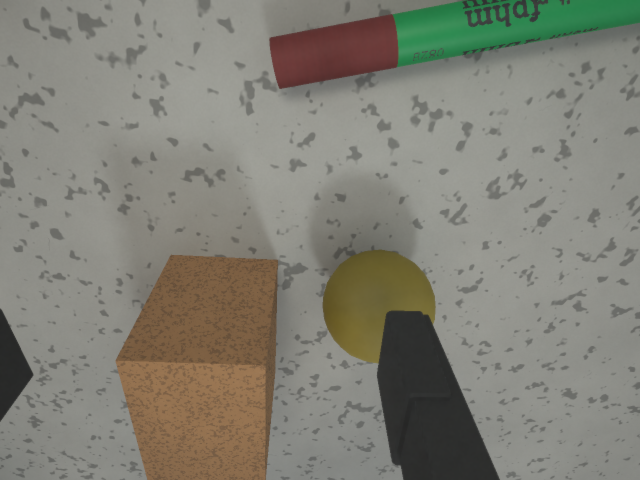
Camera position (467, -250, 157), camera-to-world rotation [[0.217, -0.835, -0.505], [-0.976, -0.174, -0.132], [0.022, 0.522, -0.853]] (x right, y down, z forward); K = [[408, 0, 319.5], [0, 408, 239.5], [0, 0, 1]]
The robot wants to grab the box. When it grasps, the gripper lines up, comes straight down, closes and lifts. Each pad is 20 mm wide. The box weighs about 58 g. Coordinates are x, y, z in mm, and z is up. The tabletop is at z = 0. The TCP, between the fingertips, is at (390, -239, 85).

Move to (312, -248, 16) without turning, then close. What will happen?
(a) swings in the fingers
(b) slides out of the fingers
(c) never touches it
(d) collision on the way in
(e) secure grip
e

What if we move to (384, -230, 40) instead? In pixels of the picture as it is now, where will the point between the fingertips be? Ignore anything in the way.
(201, 255)

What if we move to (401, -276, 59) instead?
(351, 272)

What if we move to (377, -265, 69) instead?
(296, 346)

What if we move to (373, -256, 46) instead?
(271, 303)

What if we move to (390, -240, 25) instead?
(241, 224)

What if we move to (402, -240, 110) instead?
(181, 406)

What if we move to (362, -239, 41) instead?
(224, 309)

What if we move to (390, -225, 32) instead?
(196, 226)
